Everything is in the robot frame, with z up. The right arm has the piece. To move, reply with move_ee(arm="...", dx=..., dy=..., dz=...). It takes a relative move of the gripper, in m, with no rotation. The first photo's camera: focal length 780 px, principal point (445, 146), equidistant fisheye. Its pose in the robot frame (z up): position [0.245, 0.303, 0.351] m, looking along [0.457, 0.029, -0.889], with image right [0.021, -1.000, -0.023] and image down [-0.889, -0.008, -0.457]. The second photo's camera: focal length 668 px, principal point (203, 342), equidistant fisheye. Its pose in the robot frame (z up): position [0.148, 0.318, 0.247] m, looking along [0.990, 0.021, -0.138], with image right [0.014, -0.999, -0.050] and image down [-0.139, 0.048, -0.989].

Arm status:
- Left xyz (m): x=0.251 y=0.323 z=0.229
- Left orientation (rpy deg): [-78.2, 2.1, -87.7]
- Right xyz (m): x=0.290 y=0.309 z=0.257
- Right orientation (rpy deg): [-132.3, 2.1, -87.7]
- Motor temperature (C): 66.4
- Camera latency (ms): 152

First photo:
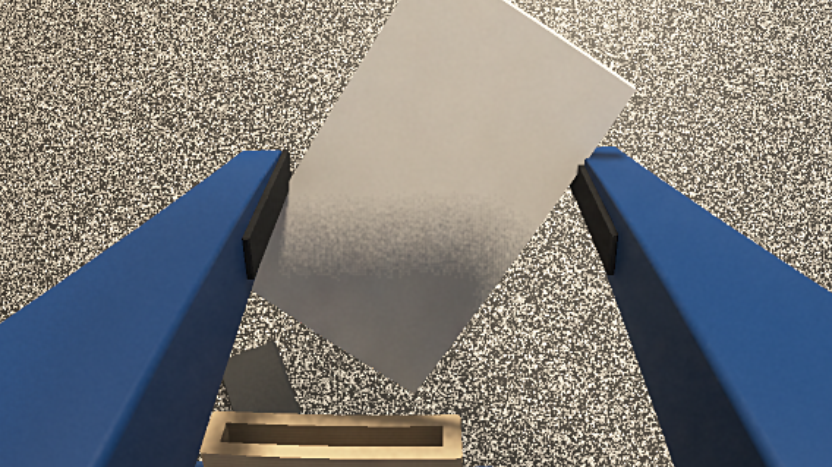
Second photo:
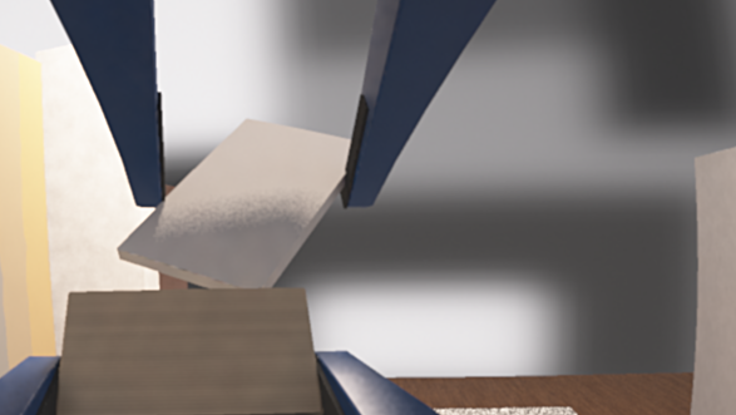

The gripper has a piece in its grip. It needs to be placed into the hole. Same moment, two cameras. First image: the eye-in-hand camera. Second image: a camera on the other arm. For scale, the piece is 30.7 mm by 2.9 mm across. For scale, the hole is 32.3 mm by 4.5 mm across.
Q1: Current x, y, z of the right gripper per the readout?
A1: x=0.290 y=0.309 z=0.257
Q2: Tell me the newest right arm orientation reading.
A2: [-132.3, 2.1, -87.7]
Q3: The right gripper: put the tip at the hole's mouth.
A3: move_ee(arm="right", dx=-0.014, dy=-0.001, dz=-0.005)
